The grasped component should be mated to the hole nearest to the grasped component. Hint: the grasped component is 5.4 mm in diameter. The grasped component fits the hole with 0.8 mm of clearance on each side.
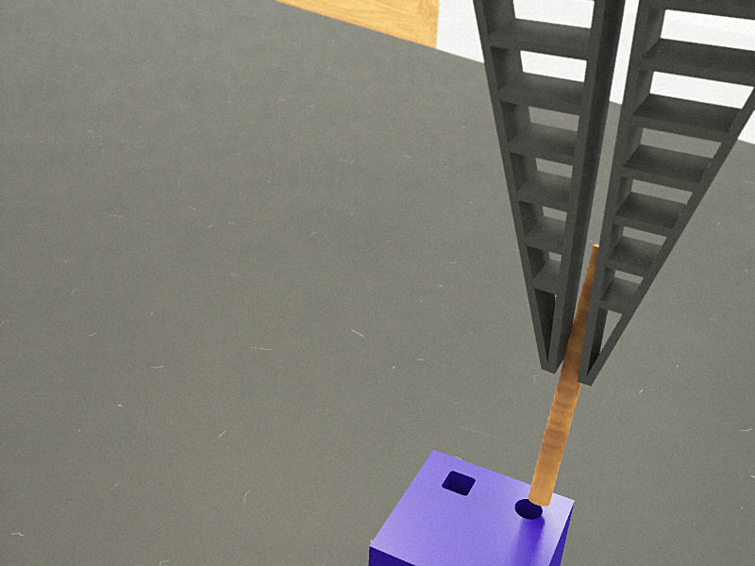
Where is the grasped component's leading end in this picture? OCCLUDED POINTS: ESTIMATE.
[538, 500]
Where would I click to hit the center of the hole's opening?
[528, 509]
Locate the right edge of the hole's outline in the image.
[542, 512]
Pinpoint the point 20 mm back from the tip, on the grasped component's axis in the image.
[558, 426]
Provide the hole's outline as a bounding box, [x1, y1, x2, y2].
[514, 499, 542, 519]
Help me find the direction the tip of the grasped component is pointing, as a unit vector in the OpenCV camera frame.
[-0.19, 0.96, 0.22]
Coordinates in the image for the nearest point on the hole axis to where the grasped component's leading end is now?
[530, 499]
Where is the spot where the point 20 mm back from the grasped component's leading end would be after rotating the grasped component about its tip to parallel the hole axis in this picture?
[550, 438]
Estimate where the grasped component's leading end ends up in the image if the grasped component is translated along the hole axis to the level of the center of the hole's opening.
[536, 510]
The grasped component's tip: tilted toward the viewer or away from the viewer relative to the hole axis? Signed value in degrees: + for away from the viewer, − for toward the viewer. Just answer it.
-19
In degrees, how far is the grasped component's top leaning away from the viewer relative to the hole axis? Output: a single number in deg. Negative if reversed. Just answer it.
19
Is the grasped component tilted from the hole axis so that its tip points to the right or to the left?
Left
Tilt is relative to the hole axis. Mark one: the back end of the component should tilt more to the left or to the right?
left
